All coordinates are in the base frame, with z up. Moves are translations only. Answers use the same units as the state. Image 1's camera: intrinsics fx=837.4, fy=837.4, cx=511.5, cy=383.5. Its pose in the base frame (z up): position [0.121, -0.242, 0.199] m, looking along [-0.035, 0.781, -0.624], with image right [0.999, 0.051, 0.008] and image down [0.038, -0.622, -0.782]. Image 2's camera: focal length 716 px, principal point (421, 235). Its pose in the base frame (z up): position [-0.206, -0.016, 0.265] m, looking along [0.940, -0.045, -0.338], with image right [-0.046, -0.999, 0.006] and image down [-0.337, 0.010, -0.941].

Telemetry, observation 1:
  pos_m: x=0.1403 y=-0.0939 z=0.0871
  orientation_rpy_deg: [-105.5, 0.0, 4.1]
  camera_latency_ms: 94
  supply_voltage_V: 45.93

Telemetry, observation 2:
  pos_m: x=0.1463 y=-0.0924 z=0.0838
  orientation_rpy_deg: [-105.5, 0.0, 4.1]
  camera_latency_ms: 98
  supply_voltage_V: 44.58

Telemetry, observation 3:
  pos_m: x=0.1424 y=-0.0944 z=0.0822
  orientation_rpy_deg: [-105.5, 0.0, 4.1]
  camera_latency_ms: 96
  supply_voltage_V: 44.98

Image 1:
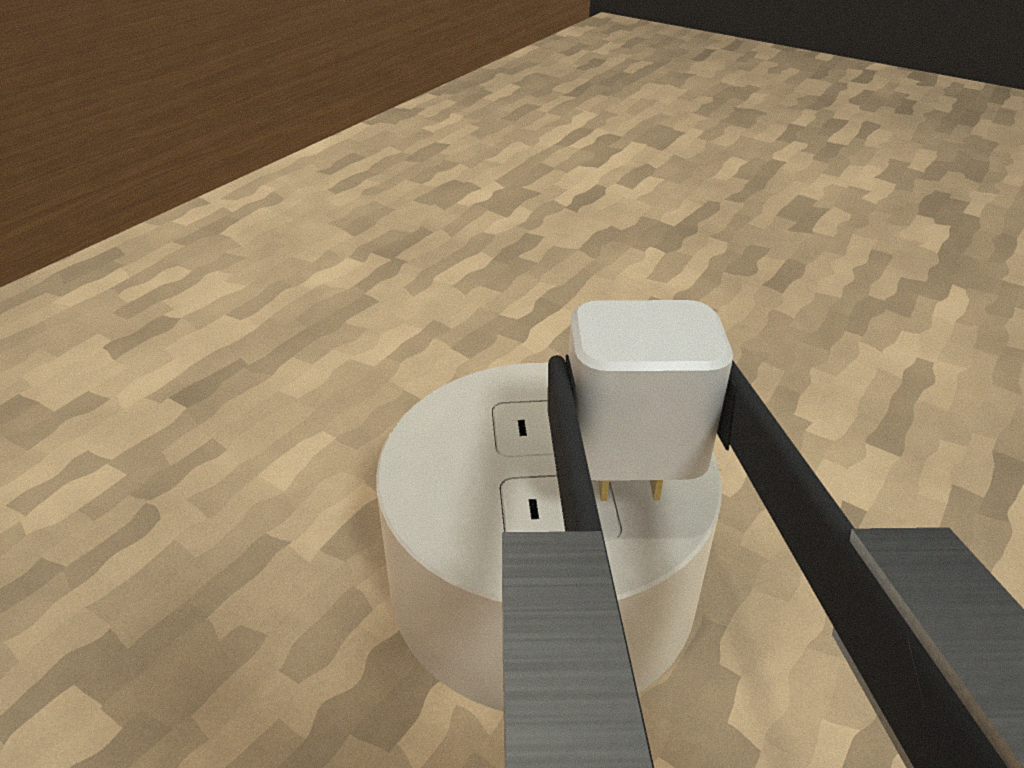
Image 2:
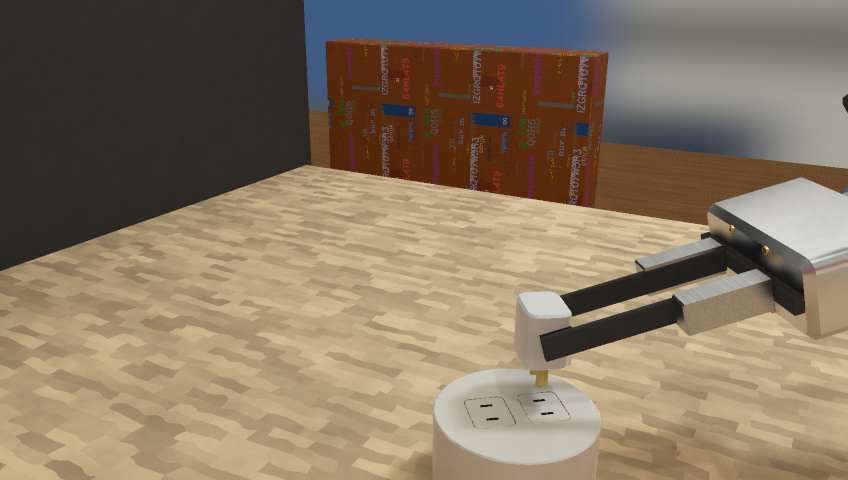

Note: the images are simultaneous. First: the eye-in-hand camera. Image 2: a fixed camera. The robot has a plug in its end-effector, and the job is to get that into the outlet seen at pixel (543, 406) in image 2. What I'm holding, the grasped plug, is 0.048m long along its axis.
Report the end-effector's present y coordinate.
-0.0944

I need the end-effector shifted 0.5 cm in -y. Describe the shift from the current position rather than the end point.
x=0.0000 y=-0.0050 z=0.0000

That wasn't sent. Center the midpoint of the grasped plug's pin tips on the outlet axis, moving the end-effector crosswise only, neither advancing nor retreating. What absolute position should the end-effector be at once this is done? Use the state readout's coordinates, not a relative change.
x=0.1260 y=-0.0943 z=0.0822

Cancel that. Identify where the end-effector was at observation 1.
x=0.1403 y=-0.0939 z=0.0871

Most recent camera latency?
96 ms
